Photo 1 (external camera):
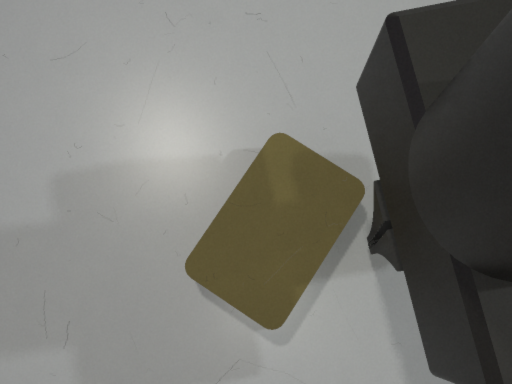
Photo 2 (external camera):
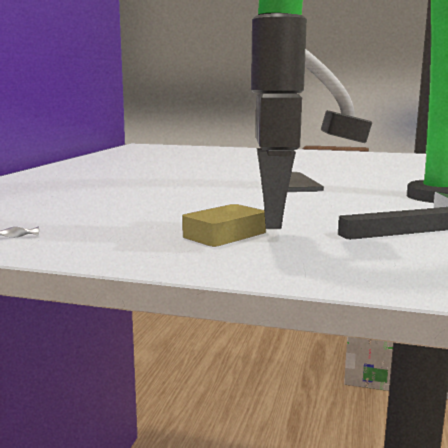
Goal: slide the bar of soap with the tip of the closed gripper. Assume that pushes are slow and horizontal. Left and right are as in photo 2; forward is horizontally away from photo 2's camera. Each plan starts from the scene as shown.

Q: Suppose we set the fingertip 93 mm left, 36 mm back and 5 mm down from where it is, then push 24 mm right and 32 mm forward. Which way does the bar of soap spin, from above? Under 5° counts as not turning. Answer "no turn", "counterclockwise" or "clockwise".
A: no turn

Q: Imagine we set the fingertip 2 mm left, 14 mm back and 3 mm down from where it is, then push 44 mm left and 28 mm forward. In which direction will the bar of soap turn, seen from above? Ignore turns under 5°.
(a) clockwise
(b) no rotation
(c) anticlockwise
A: b

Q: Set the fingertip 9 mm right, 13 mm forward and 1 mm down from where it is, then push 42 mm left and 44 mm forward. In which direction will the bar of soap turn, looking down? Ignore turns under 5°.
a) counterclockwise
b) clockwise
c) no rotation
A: a

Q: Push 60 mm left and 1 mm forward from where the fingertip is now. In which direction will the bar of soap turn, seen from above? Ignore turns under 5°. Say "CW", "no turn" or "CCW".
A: CW

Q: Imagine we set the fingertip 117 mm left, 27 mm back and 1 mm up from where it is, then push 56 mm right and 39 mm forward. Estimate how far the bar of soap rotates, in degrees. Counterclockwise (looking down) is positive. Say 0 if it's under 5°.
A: 0

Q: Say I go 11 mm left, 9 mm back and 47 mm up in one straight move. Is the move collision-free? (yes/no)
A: yes

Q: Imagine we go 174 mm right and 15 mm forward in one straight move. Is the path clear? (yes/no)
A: no

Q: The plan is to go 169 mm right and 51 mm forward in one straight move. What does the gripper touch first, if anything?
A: The hammer
